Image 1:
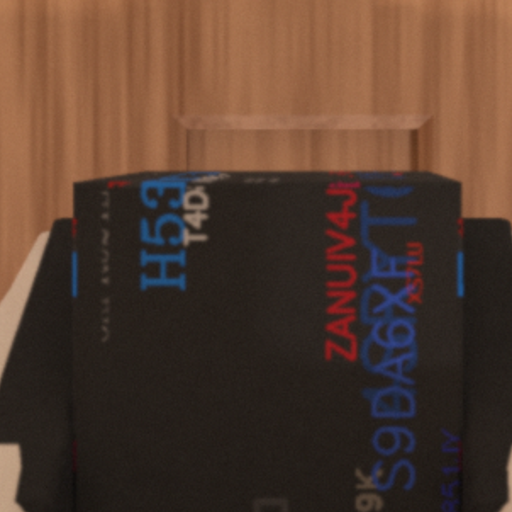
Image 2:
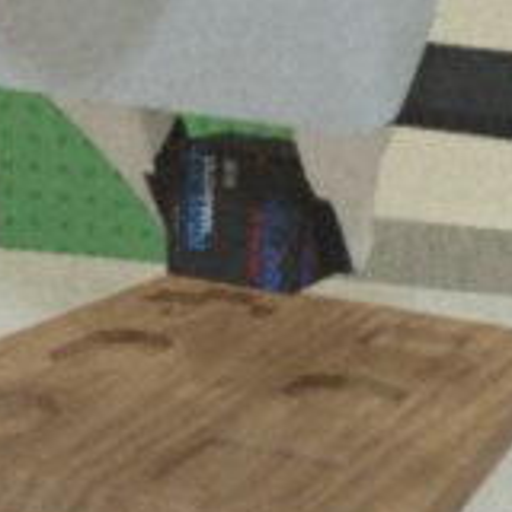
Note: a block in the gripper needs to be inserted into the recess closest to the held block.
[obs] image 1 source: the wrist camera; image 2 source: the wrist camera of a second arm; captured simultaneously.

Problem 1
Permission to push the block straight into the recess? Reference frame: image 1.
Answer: Yes. It's lined up and straight, so push it straight in.
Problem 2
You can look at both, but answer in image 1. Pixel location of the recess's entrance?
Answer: [301, 246]
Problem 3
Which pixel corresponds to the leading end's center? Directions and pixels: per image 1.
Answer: [287, 310]
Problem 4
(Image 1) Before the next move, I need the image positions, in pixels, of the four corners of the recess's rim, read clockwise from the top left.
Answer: [184, 128], [419, 128], [419, 364], [184, 364]
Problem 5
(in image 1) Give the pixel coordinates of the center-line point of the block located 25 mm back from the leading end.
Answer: [267, 377]
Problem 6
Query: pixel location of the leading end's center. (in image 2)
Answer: [256, 273]
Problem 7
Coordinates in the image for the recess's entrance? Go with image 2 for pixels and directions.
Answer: [248, 464]
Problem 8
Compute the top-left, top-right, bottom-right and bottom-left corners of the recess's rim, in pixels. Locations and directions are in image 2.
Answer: [141, 473], [210, 428], [347, 456], [291, 505]
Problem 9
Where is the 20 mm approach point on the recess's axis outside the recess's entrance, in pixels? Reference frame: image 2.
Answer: [252, 377]
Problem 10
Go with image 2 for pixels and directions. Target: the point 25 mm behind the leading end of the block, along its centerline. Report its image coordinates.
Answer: [262, 146]
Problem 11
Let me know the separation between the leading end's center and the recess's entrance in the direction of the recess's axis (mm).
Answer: 42.6 mm
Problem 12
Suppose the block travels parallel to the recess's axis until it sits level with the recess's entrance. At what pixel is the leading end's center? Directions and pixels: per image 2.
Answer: [247, 466]
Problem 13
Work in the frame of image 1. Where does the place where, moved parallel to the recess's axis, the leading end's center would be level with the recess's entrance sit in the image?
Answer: [304, 255]
